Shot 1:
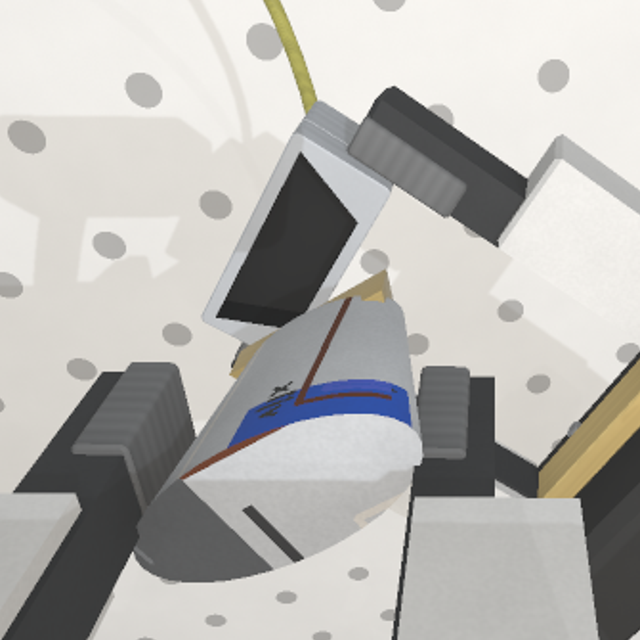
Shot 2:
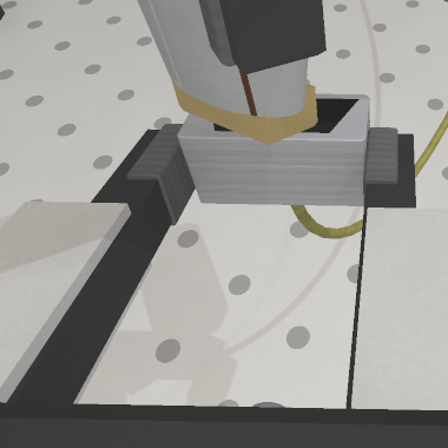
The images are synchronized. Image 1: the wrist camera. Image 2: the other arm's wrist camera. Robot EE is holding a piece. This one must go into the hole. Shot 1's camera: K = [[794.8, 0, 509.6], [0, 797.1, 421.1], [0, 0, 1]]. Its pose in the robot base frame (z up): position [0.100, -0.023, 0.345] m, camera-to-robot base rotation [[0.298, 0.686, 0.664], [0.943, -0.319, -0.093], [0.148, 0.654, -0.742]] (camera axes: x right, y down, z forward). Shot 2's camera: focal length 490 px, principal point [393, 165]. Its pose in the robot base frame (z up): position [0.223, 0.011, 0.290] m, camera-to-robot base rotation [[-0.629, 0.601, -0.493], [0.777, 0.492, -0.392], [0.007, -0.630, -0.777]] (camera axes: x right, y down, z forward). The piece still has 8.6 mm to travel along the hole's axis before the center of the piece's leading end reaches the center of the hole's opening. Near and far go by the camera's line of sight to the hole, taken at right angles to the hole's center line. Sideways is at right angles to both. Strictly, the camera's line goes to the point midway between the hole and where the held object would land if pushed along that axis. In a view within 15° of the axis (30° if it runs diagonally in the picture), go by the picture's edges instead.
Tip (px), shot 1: [330, 329]
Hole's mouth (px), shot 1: [290, 259]
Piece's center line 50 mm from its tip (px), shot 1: [278, 487]
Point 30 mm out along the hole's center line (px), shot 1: [254, 333]
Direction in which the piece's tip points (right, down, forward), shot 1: [-0.03, -0.56, 0.82]
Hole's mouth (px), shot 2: [278, 114]
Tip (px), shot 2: [240, 115]
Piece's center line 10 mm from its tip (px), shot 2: [233, 78]
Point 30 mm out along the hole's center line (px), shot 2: [258, 3]
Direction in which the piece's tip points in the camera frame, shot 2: [-0.04, 0.75, 0.66]
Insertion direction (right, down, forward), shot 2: [-0.01, 0.75, 0.66]
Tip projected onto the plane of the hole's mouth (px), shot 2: [247, 144]
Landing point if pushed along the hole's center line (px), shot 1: [337, 309]

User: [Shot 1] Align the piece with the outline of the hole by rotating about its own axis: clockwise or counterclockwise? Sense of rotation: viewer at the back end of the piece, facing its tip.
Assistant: Counterclockwise

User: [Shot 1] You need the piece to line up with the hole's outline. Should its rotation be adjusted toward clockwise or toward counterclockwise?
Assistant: It should be adjusted toward counterclockwise.

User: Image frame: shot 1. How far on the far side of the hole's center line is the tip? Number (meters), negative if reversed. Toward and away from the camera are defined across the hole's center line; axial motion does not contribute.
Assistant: +0.0063

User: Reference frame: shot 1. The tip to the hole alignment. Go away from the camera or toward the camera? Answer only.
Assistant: Toward

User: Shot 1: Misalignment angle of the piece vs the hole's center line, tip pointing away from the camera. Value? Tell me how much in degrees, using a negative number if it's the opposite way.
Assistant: +2

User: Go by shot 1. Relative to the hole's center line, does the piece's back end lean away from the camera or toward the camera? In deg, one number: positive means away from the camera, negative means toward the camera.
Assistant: -2

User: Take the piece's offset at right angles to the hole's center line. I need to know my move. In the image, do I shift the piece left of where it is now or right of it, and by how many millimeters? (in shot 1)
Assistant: Left of it, 12.2 mm

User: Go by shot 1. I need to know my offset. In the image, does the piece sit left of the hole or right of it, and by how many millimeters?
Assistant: Right of it, 12.2 mm
